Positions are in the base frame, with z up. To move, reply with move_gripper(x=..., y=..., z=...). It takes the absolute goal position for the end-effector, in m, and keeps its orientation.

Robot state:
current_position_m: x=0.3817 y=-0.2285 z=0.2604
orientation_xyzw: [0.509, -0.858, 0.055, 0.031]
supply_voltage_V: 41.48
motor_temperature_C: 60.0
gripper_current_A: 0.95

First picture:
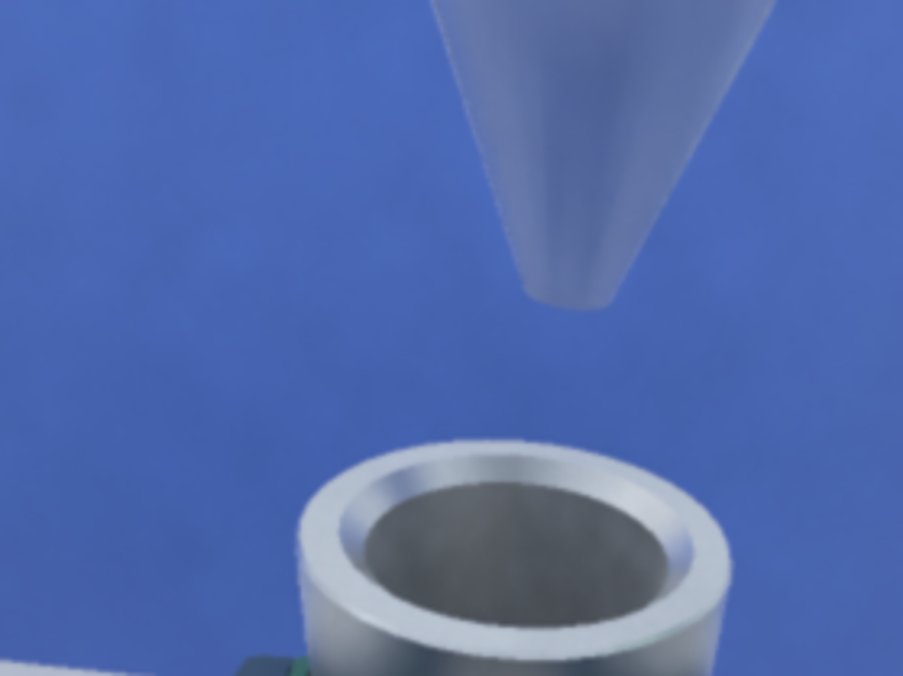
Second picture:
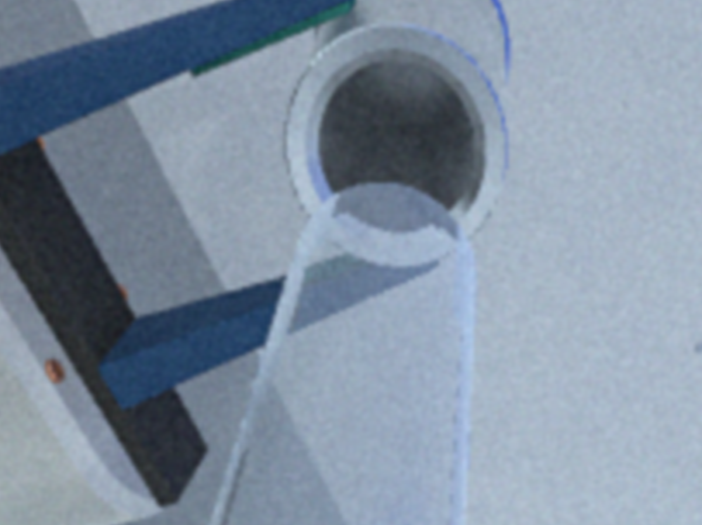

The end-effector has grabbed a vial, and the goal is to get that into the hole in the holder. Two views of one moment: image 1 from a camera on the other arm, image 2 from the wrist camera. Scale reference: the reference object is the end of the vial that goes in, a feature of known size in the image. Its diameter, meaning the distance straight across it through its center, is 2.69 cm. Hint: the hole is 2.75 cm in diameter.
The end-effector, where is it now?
x=0.3817 y=-0.2285 z=0.2604
